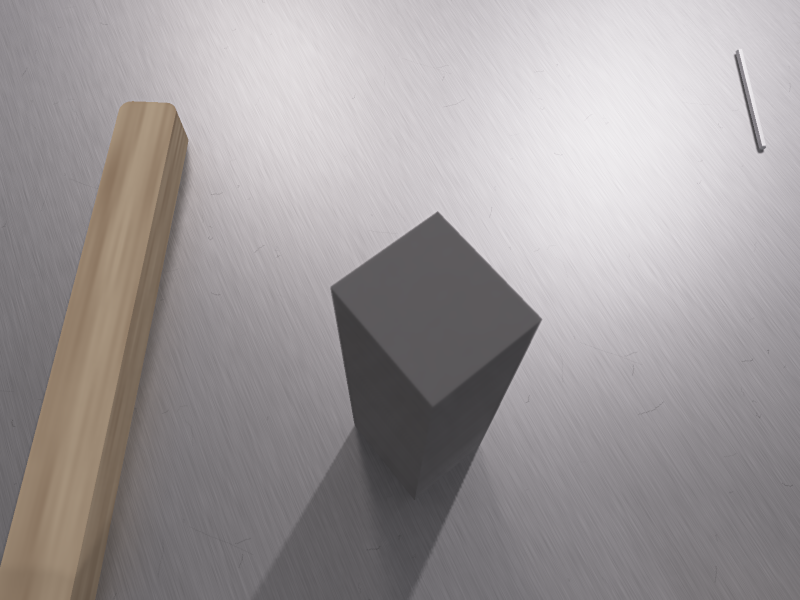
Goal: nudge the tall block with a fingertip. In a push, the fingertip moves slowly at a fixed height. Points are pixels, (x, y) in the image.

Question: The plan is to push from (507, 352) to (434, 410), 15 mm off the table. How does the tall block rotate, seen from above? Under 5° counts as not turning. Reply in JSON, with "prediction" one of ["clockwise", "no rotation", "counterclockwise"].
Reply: {"prediction": "no rotation"}
